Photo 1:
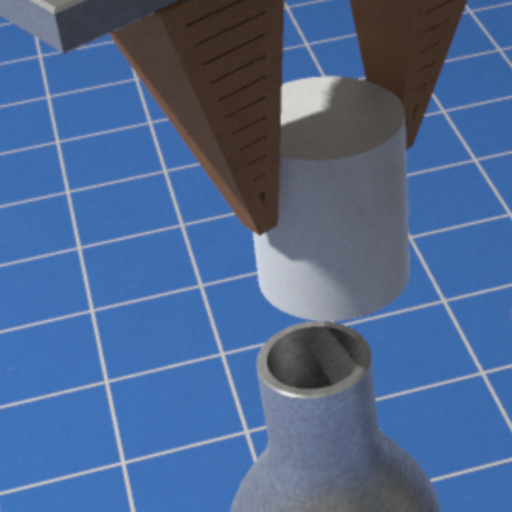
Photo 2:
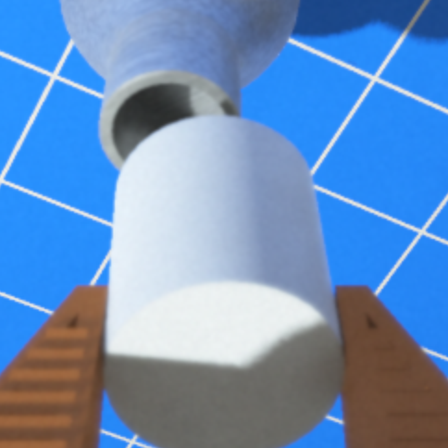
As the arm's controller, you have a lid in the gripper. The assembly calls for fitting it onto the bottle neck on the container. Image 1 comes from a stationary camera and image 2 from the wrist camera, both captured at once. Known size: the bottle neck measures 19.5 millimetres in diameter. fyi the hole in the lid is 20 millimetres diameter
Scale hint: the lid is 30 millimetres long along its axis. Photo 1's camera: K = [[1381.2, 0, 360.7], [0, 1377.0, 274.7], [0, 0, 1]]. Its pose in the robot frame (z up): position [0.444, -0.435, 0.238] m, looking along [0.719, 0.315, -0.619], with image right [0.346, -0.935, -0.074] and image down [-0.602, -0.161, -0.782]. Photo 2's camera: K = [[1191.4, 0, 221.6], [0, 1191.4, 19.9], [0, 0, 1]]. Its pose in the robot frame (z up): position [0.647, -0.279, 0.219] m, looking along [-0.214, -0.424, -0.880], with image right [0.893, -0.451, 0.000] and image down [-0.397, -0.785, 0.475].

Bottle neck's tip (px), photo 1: (313, 356)
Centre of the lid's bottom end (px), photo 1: (334, 275)
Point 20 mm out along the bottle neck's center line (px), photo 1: (301, 263)
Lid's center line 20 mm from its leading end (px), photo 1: (326, 172)
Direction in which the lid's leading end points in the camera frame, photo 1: [0.05, 0.80, 0.60]
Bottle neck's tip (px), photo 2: (170, 133)
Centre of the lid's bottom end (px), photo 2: (215, 197)
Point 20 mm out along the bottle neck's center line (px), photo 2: (164, 225)
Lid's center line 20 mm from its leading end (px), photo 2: (221, 307)
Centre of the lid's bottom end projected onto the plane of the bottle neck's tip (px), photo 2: (215, 134)
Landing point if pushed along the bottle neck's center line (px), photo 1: (341, 339)
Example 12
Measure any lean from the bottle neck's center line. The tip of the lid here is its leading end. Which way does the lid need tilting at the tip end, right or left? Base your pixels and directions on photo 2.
Right
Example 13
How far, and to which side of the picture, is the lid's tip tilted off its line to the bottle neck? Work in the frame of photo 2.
2° to the left
